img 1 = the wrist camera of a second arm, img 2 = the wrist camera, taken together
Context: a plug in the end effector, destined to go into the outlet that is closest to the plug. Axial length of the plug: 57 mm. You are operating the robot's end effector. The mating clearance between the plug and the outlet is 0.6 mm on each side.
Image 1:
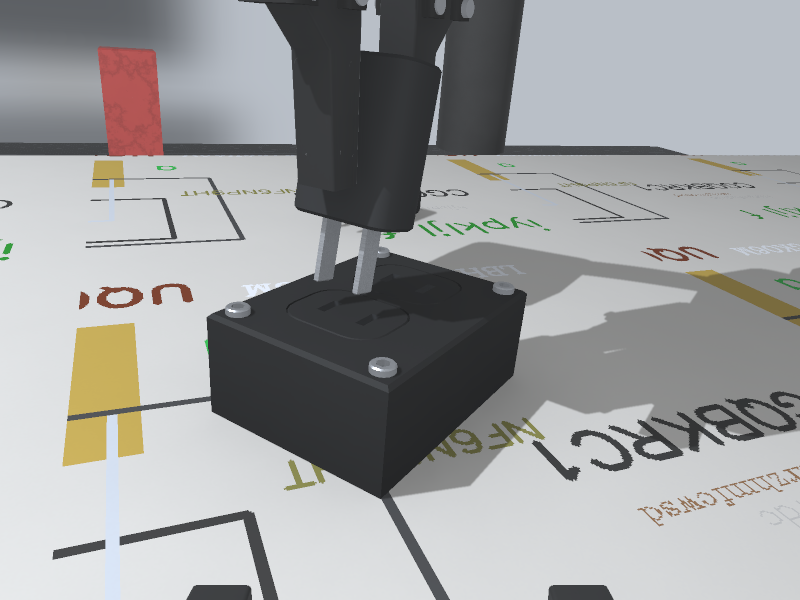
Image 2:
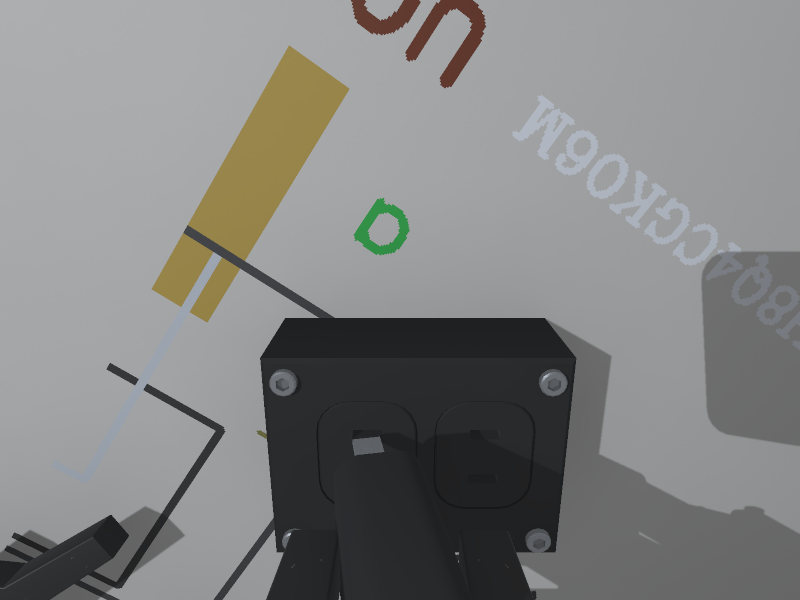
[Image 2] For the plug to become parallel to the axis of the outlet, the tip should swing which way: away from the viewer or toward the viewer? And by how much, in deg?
toward, 1 degree
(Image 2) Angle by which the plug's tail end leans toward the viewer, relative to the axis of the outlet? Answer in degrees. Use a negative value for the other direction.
+1
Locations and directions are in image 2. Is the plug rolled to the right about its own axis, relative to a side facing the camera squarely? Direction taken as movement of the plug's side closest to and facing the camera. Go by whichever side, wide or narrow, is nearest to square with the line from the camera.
yes
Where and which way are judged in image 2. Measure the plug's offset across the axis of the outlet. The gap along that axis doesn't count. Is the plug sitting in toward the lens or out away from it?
in
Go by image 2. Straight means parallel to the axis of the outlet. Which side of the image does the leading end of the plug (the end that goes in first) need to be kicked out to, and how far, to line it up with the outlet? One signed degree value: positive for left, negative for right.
-11°
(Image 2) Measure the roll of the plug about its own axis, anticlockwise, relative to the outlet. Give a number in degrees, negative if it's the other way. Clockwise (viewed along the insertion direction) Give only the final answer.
0
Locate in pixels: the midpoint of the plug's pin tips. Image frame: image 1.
(342, 286)
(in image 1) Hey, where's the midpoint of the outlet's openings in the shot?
(348, 312)
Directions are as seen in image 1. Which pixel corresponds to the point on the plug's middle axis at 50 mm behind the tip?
(373, 88)
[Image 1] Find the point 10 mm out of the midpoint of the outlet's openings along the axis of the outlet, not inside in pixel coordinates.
(349, 277)
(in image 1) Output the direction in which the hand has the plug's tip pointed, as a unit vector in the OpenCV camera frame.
[-0.18, 0.95, 0.25]
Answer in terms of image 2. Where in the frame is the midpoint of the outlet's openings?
(367, 457)
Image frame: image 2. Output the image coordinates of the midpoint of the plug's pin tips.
(366, 463)
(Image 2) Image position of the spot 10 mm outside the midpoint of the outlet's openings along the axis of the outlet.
(364, 482)
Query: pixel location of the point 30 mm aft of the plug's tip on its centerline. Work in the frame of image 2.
(388, 560)
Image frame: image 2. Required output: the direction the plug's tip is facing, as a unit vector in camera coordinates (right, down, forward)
[-0.19, -0.29, 0.94]
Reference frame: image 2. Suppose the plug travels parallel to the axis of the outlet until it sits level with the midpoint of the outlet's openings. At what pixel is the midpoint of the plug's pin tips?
(368, 448)
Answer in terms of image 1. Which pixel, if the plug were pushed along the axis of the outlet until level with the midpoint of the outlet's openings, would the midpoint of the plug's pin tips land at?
(341, 309)
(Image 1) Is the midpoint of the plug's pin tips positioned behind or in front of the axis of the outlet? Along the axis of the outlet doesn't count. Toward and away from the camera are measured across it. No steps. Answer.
behind
